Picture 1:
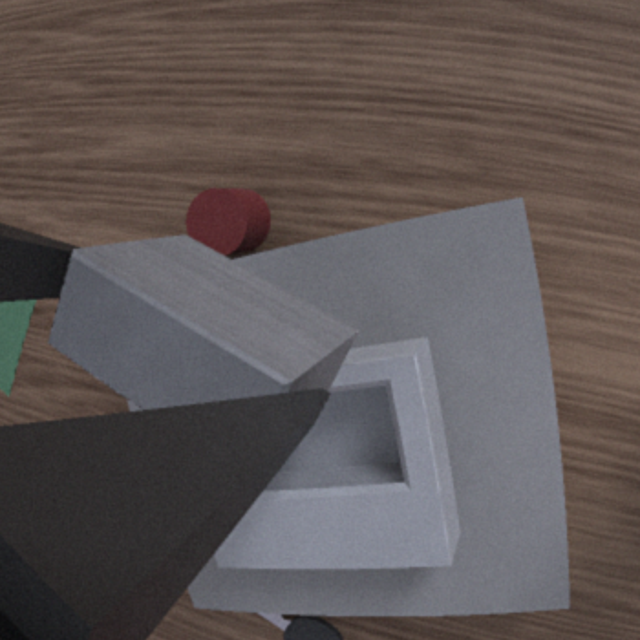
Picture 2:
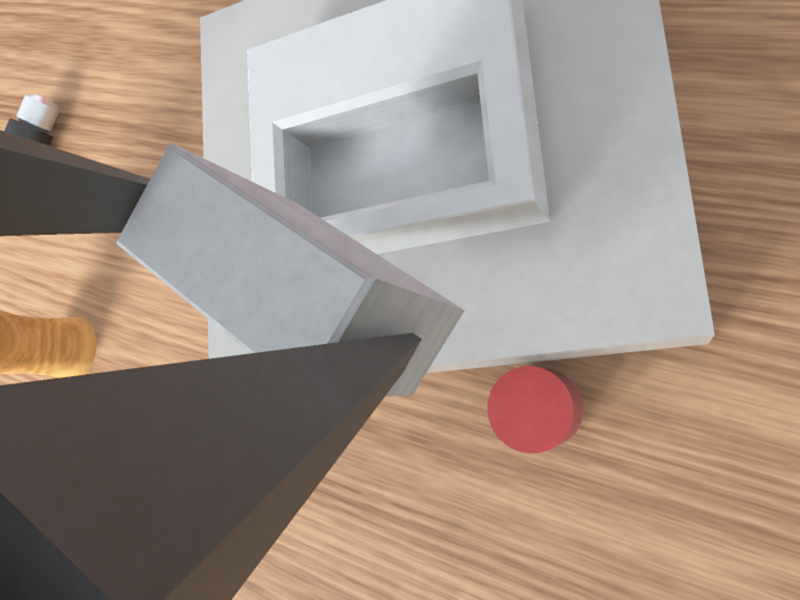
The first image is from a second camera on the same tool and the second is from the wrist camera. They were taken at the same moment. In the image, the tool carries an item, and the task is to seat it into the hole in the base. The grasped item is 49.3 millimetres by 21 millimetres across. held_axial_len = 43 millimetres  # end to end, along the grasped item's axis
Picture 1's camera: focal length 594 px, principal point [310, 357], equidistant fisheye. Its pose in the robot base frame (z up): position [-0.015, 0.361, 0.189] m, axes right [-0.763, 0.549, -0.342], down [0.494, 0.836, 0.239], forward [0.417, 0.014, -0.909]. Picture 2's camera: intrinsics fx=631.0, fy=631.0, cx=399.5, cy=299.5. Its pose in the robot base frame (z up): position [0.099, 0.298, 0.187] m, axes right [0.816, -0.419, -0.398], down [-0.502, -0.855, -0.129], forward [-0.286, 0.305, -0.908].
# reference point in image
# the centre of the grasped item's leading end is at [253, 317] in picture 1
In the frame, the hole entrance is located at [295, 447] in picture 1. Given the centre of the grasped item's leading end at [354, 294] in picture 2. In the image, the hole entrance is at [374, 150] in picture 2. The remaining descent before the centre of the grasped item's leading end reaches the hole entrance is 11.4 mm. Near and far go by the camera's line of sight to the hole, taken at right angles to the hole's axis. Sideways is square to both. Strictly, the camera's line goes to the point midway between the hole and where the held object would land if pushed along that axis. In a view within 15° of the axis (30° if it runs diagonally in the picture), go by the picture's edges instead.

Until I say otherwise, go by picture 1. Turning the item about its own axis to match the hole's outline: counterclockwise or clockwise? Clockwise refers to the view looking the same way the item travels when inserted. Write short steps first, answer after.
Across its leading end, its midline runs from [176, 273] to [337, 366]
Matched to the hole, that would run from [173, 333] to [345, 300]
So it's rolled about 39° clockwise
So: Counterclockwise
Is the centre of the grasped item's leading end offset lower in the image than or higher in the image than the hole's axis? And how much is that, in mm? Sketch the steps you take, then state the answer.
Leading end at [253, 317], hole at [295, 447]
Gap along the axis ≈ 11.4 mm
Pushed straight in, it lands at [271, 309]
Its miss has a component of 135.6 px up in the image
Scale that way ≈ 3.61 px/mm
Offset = 135.6 / 3.61 = 37.6 mm
So: 37.6 mm higher
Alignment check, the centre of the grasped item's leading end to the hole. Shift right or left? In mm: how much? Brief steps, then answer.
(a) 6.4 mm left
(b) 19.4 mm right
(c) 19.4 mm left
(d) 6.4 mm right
Leading end at [253, 317], hole at [295, 447]
Gap along the axis ≈ 11.4 mm
Pushed straight in, it lands at [271, 309]
Its miss has a component of 22.4 px left
Scale that way ≈ 3.51 px/mm
Offset = 22.4 / 3.51 = 6.4 mm
So: d
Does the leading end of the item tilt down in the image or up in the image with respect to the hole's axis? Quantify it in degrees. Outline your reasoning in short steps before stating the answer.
Leading end at [253, 317]
30 mm back along its center line: [189, 344]
If it were straight, that would be at [188, 344]
The difference has a component of 0.3 px up in the image
At about 4.93 px/mm, that's 0.3 / 4.93 = 0.1 mm
Its tail end leans asin(0.1 / 30) = 0° that way
So: 0 deg
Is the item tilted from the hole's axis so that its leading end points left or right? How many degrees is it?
1 deg left
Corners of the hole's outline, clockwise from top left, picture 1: [198, 410], [384, 387], [403, 485], [222, 495]
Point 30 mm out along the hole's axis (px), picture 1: [248, 495]
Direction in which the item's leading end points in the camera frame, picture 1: [0.33, -0.24, 0.91]
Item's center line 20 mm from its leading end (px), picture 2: [306, 280]
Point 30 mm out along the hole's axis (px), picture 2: [311, 100]
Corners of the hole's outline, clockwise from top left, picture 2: [278, 126], [475, 69], [486, 178], [282, 223]
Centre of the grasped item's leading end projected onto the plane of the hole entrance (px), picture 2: [375, 300]
